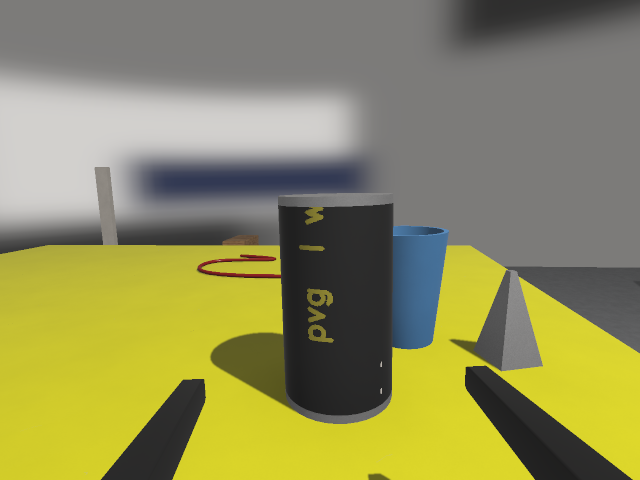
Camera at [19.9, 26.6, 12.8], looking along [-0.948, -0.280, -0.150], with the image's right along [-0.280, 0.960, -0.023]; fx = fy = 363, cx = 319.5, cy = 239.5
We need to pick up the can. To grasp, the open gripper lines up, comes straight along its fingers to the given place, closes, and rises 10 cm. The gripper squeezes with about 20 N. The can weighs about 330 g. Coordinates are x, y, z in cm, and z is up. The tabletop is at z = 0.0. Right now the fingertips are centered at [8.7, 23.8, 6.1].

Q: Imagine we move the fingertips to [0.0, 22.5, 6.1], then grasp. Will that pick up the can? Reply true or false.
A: true

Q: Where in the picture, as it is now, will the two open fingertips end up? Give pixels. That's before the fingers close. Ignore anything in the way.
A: [274, 303] and [427, 298]

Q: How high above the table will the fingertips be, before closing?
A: 6.1 cm
